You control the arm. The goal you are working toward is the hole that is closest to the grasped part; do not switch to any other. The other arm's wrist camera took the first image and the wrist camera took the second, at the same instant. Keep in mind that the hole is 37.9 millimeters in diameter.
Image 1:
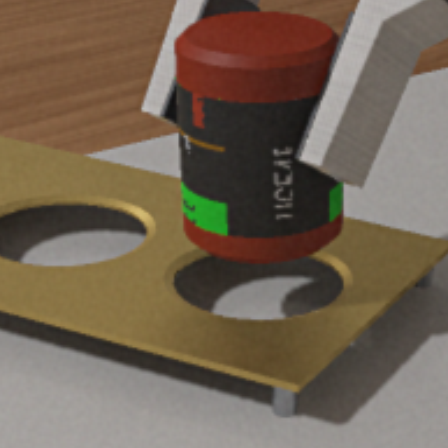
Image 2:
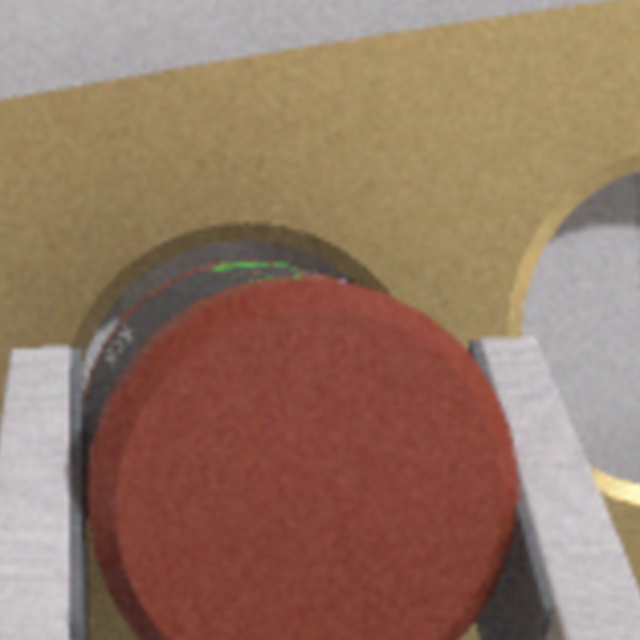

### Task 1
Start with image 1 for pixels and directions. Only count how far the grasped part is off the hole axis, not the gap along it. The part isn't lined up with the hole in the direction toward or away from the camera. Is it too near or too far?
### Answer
Too near
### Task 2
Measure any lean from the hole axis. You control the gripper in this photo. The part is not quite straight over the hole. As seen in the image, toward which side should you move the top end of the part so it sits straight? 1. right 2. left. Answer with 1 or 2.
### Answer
1
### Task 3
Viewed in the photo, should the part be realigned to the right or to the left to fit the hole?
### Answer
Left
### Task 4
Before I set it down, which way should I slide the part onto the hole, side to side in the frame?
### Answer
Left
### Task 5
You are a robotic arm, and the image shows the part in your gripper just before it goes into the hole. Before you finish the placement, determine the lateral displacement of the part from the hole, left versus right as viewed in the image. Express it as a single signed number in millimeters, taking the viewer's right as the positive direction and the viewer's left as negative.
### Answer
+0.8 mm
